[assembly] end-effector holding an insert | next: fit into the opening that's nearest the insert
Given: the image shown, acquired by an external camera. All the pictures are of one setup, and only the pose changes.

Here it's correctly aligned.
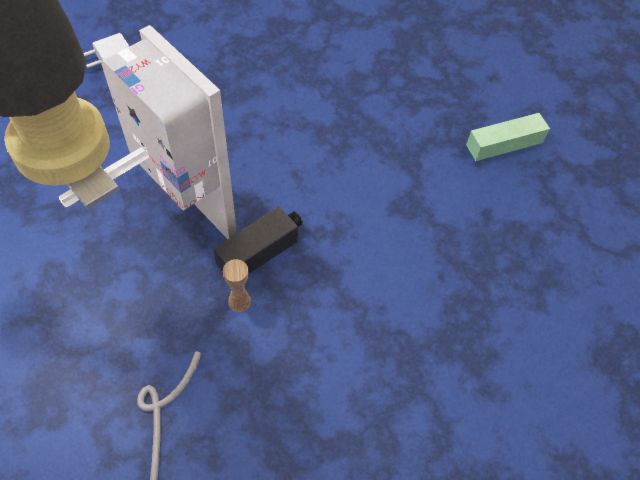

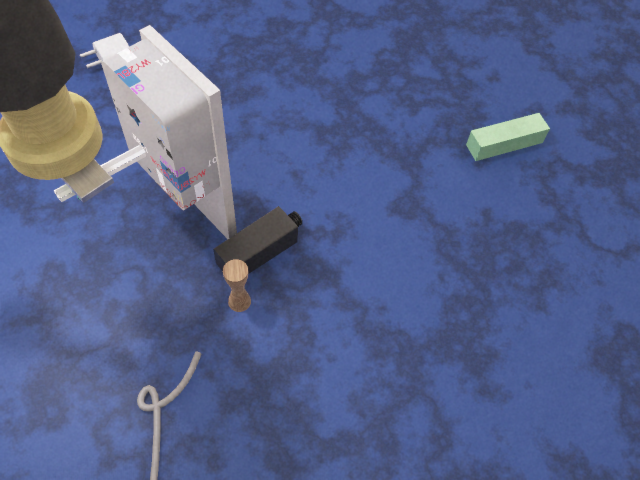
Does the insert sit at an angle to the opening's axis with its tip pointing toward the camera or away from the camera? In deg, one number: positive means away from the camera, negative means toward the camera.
-0.2
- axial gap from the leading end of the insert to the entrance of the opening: 14 mm

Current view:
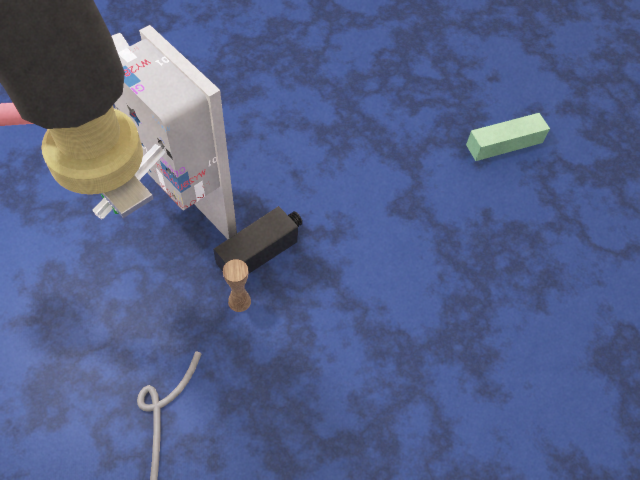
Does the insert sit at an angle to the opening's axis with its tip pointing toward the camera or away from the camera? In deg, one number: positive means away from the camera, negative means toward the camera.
5.3
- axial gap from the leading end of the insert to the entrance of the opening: 1 mm

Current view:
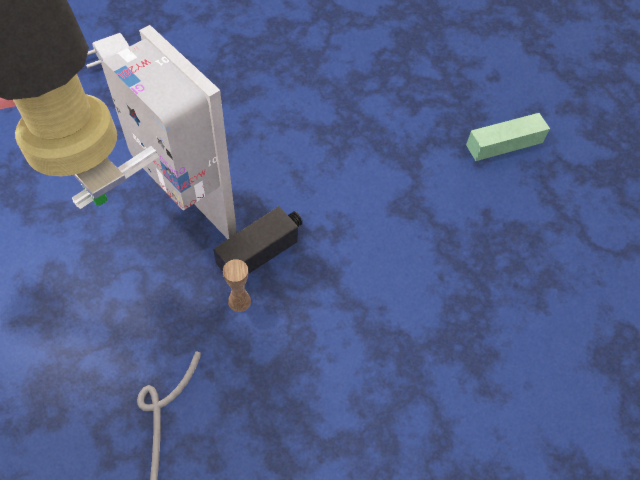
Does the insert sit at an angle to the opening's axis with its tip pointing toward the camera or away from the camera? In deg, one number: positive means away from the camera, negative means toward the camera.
0.3
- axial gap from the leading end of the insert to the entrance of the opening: 6 mm

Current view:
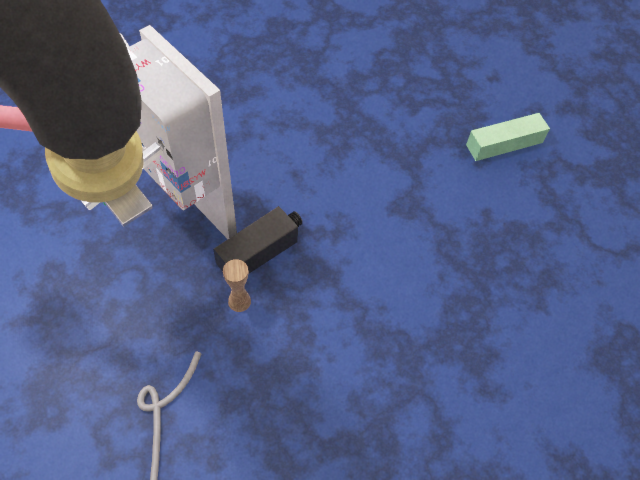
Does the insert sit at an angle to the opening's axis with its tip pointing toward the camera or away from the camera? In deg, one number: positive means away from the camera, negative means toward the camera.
-6.9
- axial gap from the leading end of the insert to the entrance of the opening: 1 mm

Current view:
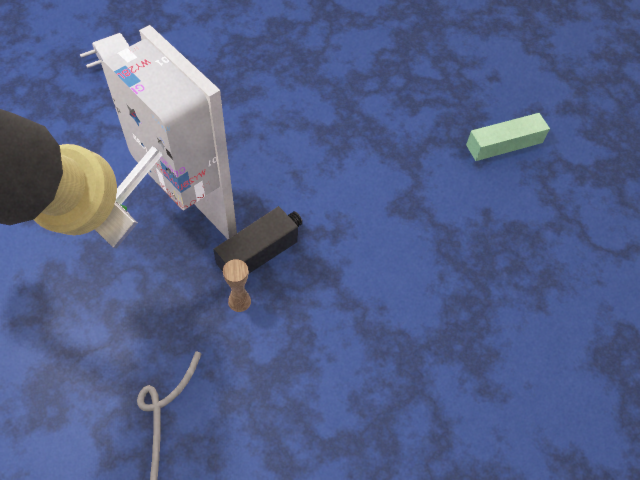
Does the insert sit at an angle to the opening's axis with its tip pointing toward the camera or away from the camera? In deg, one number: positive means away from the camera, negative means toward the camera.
-20.7
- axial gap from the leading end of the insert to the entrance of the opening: 2 mm

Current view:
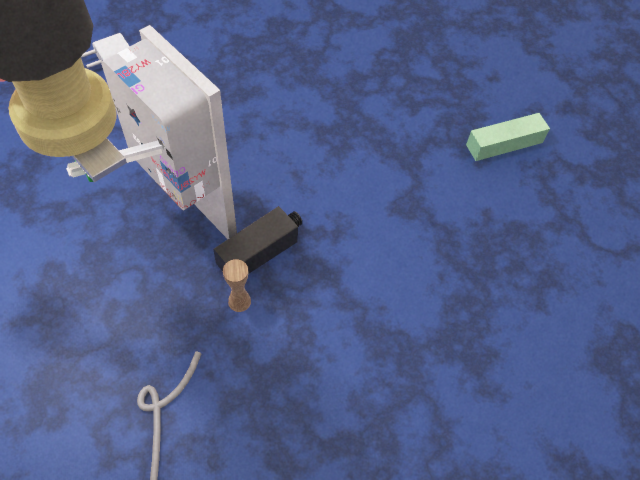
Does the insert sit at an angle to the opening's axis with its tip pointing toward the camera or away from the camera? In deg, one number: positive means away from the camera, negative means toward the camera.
11.5
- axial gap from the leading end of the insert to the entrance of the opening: 3 mm
